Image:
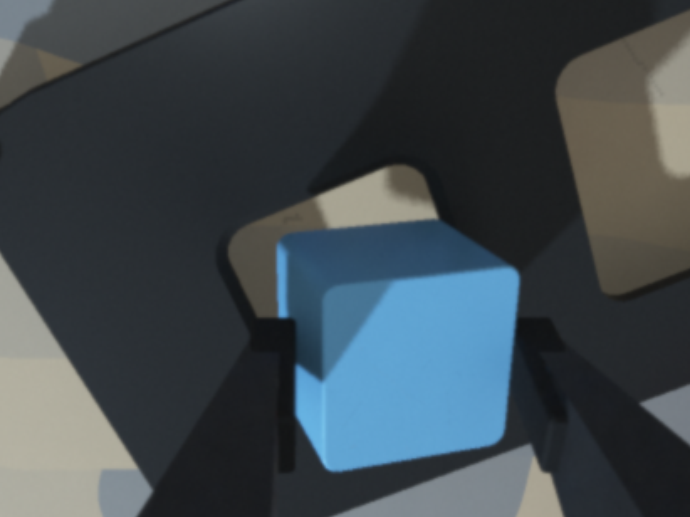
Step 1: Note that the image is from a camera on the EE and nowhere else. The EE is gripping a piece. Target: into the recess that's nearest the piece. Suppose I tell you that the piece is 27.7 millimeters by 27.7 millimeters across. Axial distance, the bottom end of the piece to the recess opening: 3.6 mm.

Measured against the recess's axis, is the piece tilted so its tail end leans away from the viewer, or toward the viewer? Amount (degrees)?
1° toward
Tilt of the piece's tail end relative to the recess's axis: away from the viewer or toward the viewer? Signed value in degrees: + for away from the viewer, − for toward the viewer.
-1
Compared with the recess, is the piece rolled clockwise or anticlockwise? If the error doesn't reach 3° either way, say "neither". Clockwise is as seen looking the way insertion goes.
clockwise
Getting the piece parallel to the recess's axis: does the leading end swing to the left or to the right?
right
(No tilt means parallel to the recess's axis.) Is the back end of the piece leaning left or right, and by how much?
Right, 11°
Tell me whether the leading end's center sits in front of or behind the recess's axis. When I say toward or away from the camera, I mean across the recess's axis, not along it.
behind
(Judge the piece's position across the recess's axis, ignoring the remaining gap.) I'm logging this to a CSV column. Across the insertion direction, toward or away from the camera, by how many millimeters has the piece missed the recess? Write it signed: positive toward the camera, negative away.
-1.9
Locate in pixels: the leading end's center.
[361, 308]
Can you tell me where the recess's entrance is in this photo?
[353, 289]
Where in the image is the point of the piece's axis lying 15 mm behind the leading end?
[396, 345]
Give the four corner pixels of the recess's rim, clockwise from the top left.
[217, 241], [419, 157], [478, 333], [297, 403]
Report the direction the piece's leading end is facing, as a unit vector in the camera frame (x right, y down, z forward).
[-0.27, -0.40, 0.88]
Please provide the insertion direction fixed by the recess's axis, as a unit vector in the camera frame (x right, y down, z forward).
[-0.09, -0.49, 0.87]
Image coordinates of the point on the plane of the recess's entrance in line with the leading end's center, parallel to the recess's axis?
[358, 298]
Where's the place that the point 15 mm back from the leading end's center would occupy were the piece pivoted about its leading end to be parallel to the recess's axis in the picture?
[378, 355]
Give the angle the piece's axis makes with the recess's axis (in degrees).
11
